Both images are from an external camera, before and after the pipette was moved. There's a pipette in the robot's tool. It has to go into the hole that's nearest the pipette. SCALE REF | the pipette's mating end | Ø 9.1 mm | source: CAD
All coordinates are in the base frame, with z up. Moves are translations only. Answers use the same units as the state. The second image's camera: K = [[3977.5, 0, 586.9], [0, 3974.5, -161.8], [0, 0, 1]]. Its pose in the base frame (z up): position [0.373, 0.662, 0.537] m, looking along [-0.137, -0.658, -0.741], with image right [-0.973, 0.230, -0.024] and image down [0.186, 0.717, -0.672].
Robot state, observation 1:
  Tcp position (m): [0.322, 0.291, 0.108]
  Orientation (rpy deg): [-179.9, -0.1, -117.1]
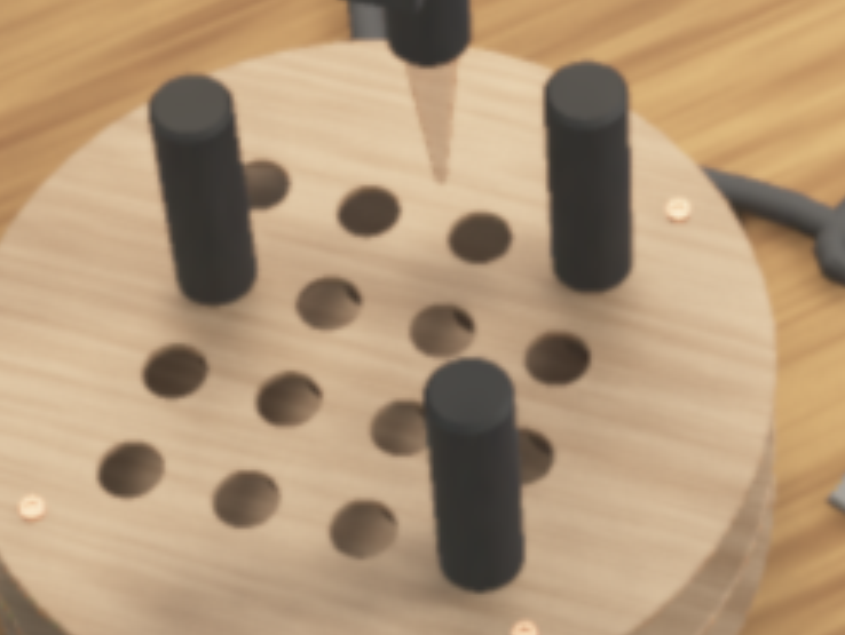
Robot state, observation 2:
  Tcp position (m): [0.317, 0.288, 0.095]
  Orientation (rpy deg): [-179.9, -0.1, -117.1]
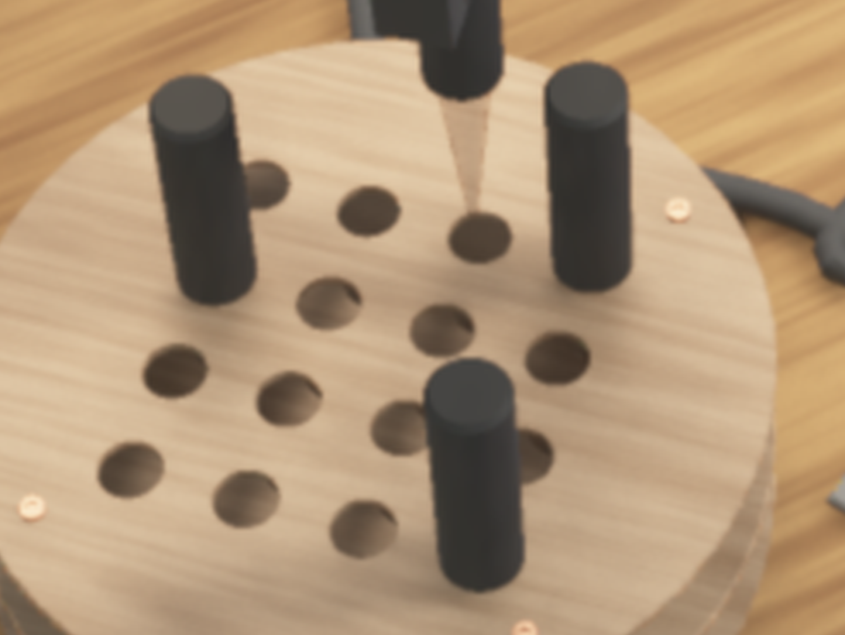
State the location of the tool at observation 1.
[0.322, 0.291, 0.108]

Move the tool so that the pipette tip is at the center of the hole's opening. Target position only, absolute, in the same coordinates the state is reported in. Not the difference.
[0.317, 0.293, 0.095]
